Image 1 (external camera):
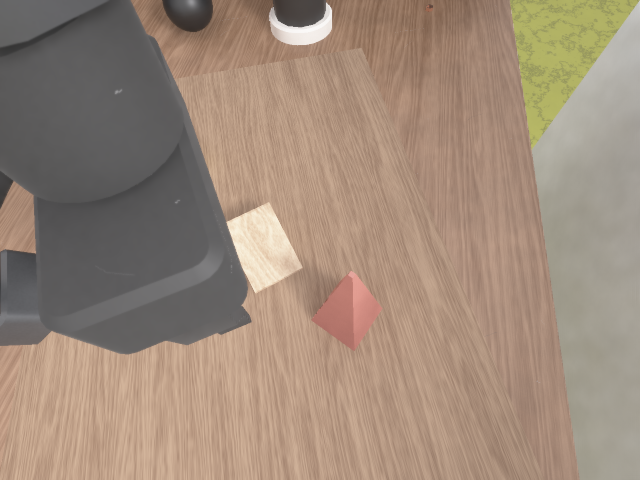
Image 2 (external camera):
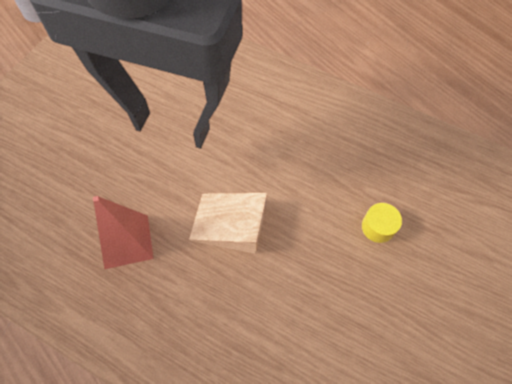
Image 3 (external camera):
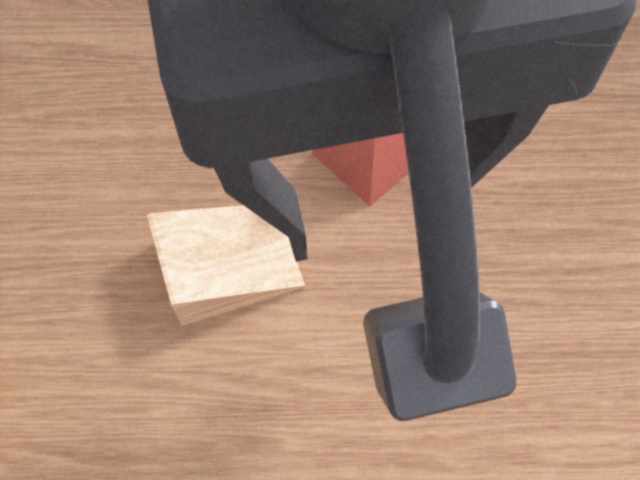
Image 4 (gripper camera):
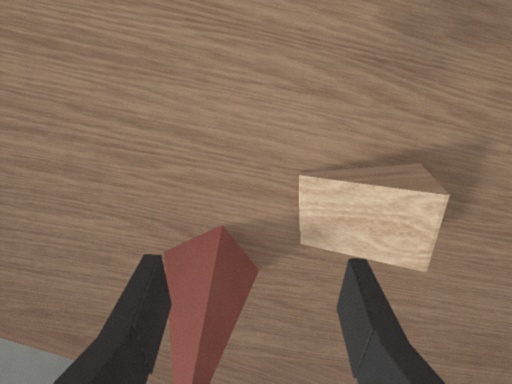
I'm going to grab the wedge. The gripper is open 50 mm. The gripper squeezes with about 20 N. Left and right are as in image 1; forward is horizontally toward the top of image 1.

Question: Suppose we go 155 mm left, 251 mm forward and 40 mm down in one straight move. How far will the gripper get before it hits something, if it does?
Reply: All the way
